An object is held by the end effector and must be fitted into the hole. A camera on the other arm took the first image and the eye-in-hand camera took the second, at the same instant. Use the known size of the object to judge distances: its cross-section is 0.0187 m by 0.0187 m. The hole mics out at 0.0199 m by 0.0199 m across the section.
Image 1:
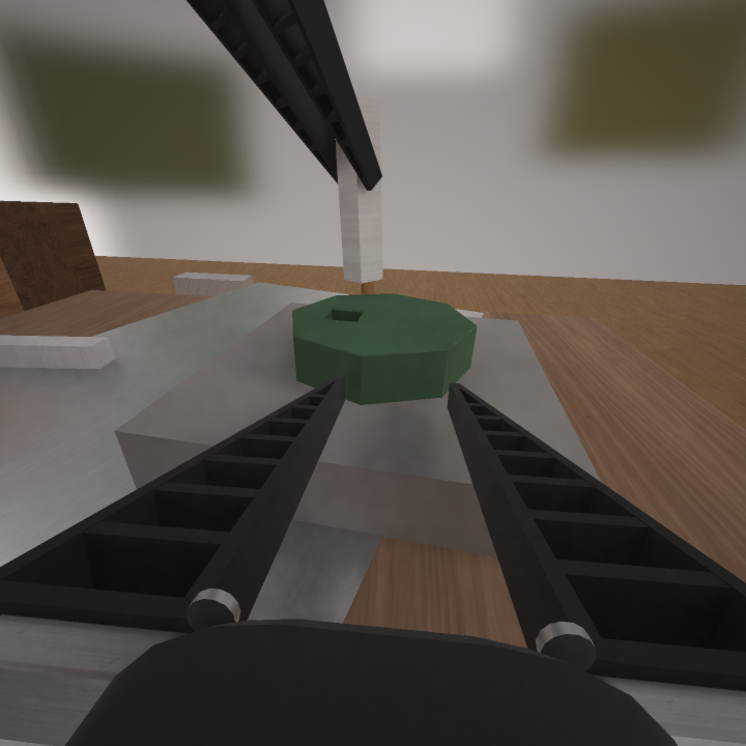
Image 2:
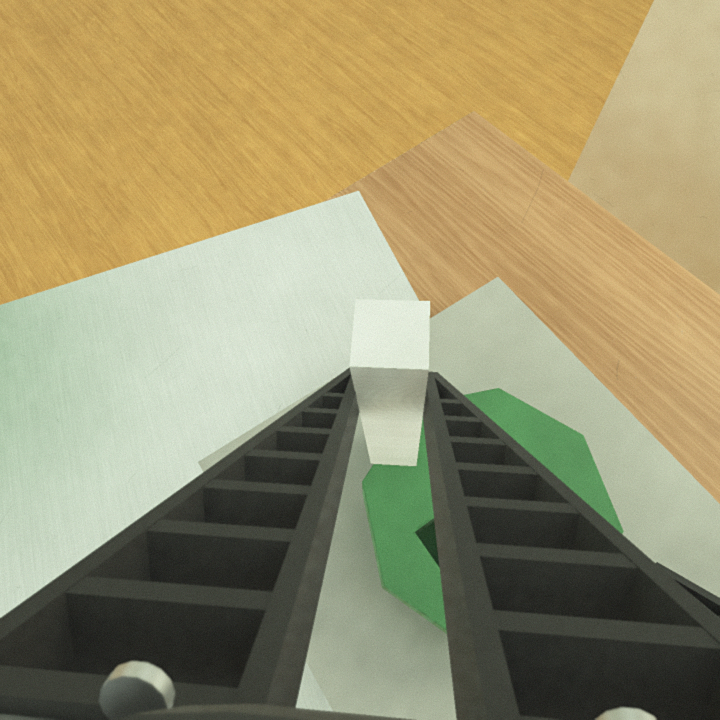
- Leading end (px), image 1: (363, 279)
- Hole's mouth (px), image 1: (343, 314)
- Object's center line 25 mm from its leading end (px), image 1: (361, 240)
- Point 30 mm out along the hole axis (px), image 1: (342, 262)
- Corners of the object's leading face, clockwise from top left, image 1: (344, 279), (365, 275), (382, 279), (361, 283)
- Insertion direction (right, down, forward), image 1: [-0.02, 0.89, 0.46]
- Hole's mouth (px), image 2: (449, 538)
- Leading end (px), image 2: (394, 442)
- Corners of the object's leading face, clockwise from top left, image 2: (373, 420), (417, 422), (416, 466), (370, 463)
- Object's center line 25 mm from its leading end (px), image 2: (393, 424)
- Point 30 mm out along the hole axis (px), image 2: (461, 528)
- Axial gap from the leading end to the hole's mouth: 11 mm
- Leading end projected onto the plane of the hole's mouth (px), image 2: (393, 450)
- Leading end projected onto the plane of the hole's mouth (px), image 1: (363, 295)

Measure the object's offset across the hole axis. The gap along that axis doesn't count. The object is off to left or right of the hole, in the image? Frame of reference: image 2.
Left

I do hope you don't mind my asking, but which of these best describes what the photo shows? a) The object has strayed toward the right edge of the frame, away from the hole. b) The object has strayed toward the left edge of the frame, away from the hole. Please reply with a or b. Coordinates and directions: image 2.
b

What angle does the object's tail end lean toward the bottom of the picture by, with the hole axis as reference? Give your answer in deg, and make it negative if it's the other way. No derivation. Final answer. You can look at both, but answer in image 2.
+1

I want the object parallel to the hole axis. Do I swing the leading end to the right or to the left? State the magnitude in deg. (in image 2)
3° left

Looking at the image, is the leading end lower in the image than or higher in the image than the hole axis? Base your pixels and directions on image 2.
Higher

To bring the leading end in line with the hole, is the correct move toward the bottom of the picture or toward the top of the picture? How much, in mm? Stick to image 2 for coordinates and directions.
37 mm down
